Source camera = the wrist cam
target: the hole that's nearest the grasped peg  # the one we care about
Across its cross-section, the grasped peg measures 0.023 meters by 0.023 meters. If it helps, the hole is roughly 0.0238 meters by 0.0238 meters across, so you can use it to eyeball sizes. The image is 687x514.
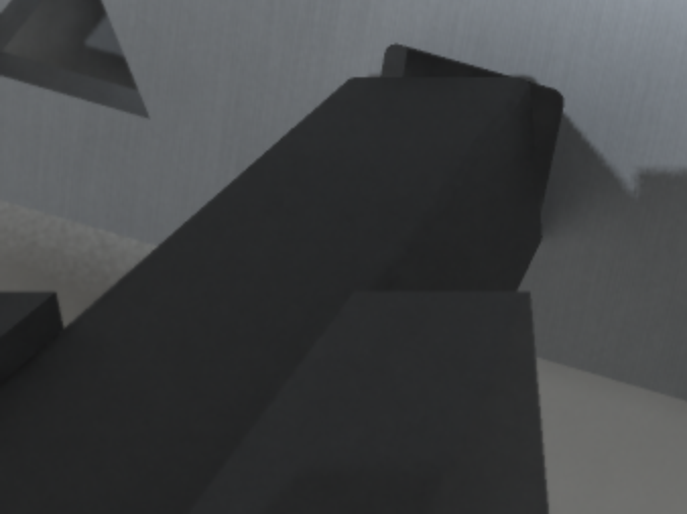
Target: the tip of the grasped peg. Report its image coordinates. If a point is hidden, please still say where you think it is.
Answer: (445,164)
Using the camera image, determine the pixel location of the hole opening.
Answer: (460,152)
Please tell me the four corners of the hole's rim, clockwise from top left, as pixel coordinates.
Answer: (386,40), (566,92), (530,260), (357,210)
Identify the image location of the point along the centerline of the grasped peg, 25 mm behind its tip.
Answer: (380,249)
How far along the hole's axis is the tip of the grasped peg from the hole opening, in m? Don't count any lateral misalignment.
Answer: 0.0029 m
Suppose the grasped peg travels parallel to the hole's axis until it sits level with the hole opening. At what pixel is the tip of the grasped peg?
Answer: (454,156)
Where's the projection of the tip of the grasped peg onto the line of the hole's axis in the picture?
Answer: (451,159)
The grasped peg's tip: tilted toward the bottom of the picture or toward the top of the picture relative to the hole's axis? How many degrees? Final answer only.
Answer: 3.6° up
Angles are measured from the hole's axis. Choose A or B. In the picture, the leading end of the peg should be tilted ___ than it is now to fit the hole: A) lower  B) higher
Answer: A
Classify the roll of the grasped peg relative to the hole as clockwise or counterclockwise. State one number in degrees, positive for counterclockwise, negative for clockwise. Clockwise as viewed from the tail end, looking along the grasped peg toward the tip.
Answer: 14.7
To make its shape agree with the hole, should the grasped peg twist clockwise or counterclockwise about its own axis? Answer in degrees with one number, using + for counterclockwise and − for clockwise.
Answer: -14.7
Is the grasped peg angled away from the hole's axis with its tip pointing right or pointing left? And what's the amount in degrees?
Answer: 5.9° left
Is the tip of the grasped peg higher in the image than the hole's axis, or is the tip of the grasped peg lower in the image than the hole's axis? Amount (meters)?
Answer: 0.0006 m lower
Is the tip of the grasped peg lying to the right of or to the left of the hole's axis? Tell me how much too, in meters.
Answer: 0.0008 m left
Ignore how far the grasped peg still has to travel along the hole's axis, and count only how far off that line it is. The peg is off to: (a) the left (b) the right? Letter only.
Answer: a
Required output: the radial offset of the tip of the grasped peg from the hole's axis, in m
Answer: 0.0010
